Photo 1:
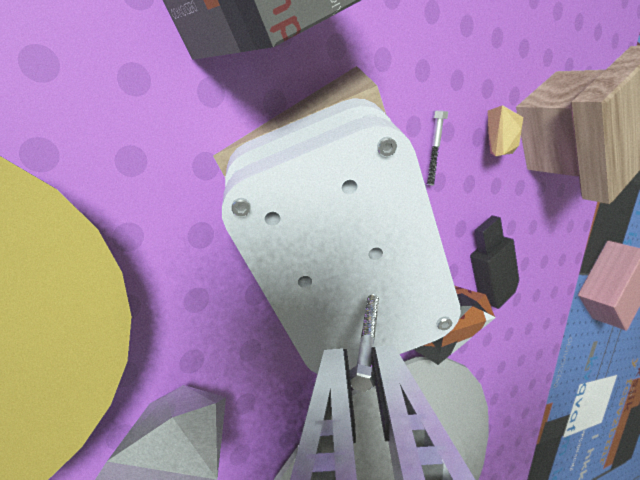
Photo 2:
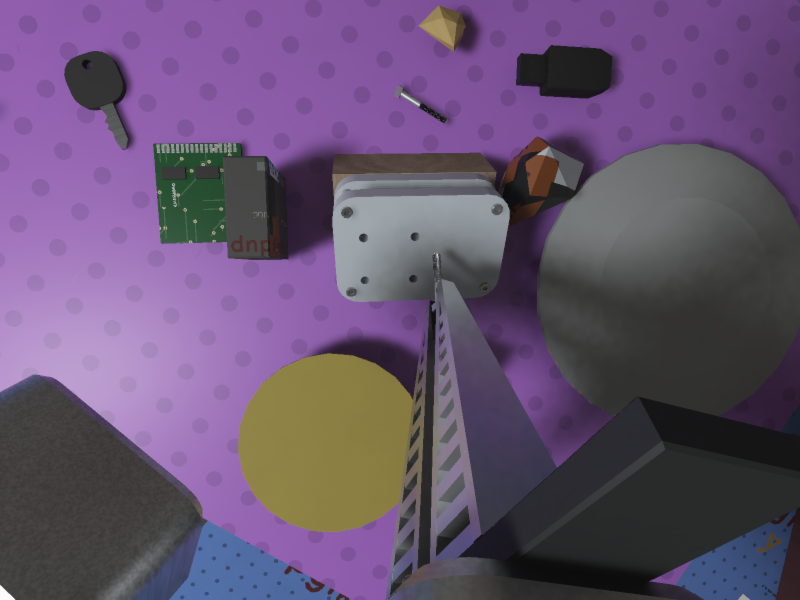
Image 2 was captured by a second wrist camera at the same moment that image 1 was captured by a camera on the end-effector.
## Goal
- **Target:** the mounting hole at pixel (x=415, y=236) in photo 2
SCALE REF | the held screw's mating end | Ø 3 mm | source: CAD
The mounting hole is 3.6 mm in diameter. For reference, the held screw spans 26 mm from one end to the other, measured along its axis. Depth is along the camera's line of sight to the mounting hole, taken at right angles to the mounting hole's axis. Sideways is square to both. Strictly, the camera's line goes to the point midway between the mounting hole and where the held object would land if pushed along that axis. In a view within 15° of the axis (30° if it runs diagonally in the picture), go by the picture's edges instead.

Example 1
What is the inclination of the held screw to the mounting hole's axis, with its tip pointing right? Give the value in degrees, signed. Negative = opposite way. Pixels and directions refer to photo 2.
+10

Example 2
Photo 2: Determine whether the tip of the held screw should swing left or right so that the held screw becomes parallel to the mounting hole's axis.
left

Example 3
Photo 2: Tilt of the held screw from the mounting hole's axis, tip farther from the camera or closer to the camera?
closer

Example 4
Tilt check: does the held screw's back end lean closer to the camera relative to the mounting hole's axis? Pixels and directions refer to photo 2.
no

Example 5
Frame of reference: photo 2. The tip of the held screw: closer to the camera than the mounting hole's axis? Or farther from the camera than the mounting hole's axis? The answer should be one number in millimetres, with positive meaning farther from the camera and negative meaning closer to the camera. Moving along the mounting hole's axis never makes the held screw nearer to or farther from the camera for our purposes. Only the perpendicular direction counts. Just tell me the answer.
+7

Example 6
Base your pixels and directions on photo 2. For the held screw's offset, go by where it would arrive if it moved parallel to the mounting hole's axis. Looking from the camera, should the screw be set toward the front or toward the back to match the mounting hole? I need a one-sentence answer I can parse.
It should be set toward the front.

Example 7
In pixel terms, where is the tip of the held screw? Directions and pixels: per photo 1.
(373, 298)

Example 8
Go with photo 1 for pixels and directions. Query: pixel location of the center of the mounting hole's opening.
(375, 253)

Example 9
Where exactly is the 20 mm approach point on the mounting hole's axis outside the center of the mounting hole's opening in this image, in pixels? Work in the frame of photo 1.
(397, 305)

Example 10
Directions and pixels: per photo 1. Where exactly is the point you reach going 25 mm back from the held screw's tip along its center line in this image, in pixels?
(361, 379)

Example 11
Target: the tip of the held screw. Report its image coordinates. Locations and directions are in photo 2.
(436, 255)

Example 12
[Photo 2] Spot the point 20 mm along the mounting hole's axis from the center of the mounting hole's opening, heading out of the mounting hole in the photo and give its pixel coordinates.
(422, 263)

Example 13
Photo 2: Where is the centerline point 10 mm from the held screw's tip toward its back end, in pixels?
(437, 275)

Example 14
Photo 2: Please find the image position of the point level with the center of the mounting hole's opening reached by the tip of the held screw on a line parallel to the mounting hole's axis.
(433, 247)

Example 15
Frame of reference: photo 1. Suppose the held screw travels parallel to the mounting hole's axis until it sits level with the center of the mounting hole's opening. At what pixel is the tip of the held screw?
(367, 282)
